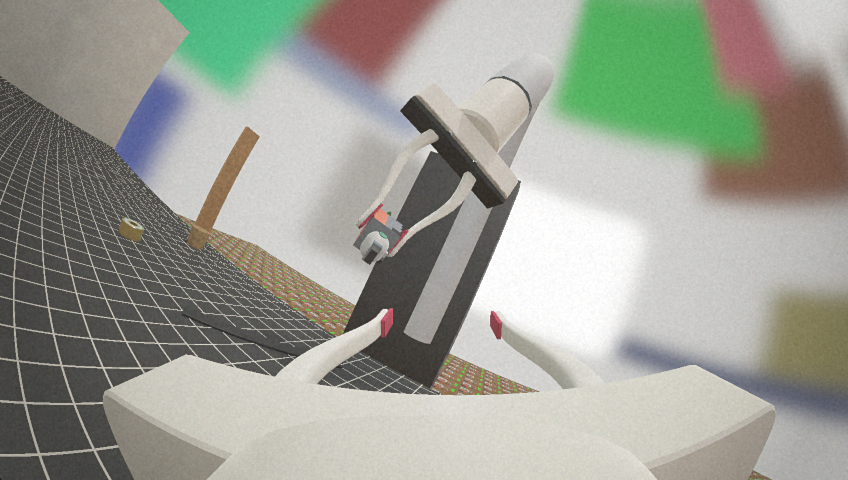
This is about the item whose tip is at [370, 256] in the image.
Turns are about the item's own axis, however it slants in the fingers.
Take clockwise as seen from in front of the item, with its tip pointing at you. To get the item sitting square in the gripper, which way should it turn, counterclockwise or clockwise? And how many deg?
clockwise, 10 deg

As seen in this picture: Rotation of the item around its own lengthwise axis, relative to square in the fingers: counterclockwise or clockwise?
counterclockwise

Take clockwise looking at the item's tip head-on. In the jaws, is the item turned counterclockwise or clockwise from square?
counterclockwise
